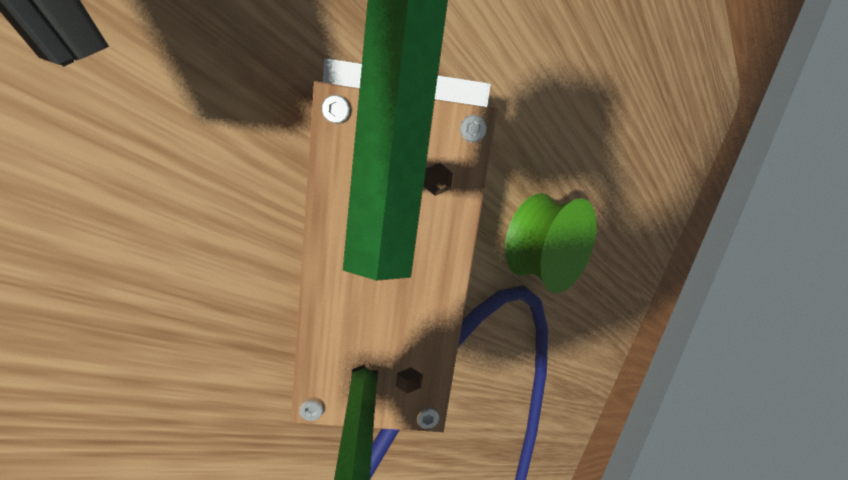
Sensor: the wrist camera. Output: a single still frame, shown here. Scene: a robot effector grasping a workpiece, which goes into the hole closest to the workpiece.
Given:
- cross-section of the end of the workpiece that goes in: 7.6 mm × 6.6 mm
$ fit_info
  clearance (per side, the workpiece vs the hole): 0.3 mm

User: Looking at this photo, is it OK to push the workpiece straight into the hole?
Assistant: Yes. It's lined up and straight, so slide it straight in.
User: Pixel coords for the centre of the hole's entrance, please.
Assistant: [364, 377]
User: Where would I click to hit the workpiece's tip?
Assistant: [364, 379]
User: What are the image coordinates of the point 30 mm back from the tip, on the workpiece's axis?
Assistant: [354, 463]
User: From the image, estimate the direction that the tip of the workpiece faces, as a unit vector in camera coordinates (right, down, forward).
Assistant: [-0.07, -0.24, 0.97]
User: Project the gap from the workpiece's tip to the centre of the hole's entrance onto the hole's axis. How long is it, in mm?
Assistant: 1.4 mm
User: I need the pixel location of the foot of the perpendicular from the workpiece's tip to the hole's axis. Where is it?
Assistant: [364, 379]
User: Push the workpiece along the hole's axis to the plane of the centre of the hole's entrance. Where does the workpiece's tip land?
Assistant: [364, 376]
